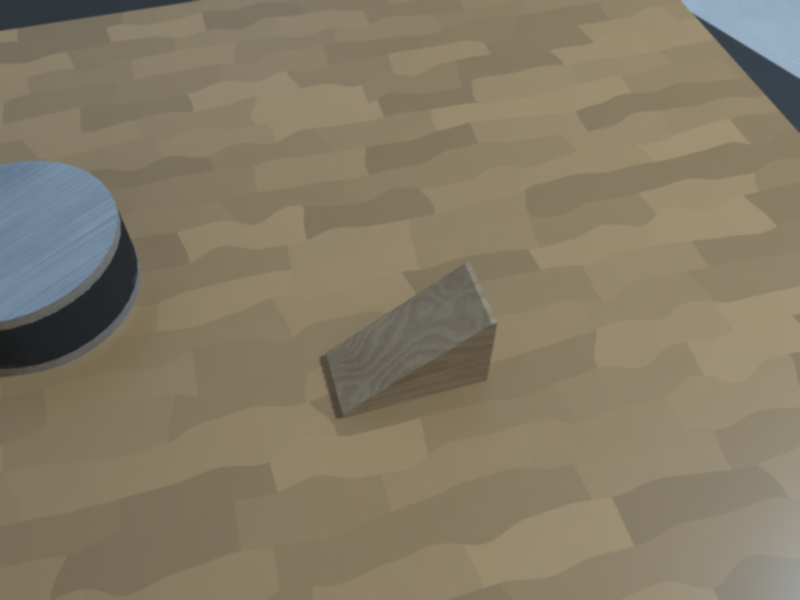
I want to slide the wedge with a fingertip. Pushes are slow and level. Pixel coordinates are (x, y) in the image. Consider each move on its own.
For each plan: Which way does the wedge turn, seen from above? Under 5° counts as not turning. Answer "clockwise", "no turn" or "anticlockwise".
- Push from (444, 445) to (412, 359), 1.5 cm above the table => clockwise
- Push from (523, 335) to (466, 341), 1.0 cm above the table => no turn
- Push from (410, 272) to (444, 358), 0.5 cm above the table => clockwise
